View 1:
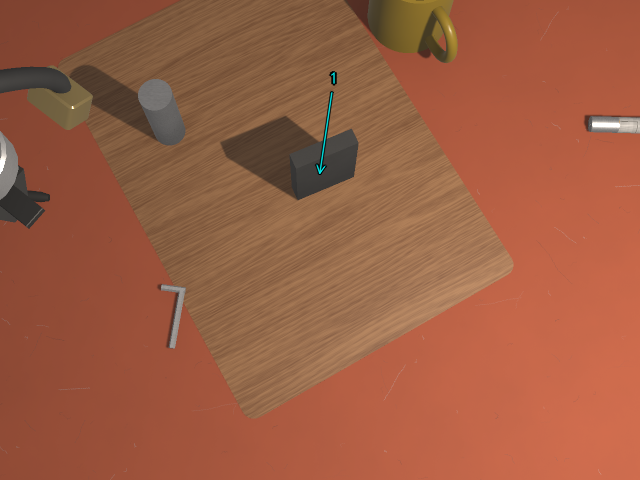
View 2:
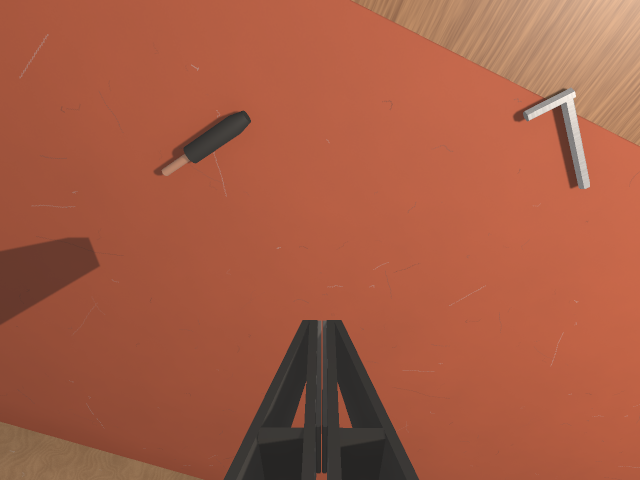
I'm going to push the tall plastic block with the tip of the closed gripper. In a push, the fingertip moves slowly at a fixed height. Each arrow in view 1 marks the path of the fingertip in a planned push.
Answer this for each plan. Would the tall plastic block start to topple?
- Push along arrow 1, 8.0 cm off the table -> Yes
